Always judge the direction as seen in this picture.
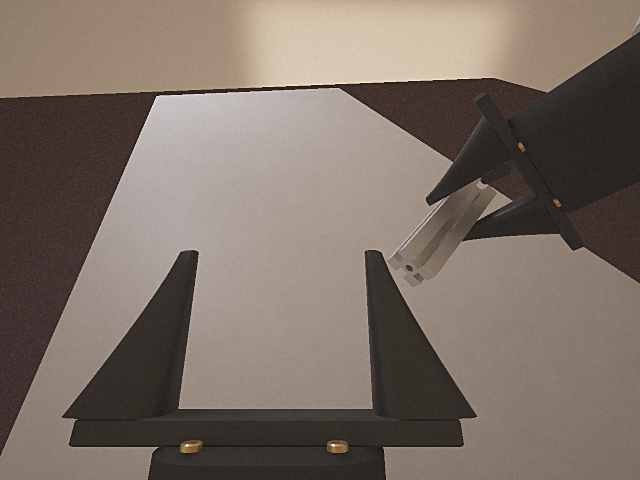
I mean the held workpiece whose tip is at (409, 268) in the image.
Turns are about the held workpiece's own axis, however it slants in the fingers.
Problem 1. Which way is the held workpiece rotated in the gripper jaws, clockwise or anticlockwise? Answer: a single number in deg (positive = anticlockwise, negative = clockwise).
16
